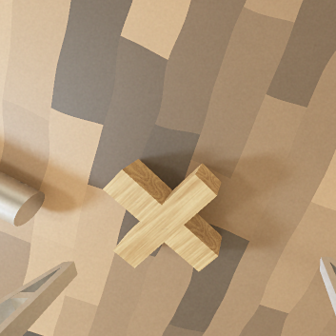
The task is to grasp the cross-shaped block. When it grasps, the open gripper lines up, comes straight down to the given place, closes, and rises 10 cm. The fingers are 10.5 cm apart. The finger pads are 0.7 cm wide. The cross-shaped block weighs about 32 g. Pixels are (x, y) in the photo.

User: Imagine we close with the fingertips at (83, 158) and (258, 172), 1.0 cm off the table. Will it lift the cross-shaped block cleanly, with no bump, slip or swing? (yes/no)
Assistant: no
